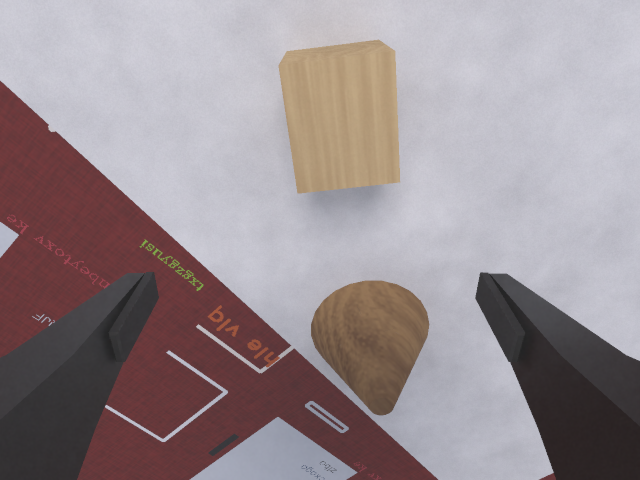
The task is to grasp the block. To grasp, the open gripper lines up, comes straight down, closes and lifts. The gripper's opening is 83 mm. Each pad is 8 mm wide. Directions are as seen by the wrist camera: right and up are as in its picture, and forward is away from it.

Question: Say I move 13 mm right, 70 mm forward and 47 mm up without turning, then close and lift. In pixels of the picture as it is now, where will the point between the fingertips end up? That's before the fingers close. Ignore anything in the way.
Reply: [350, 153]

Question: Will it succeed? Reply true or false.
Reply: false
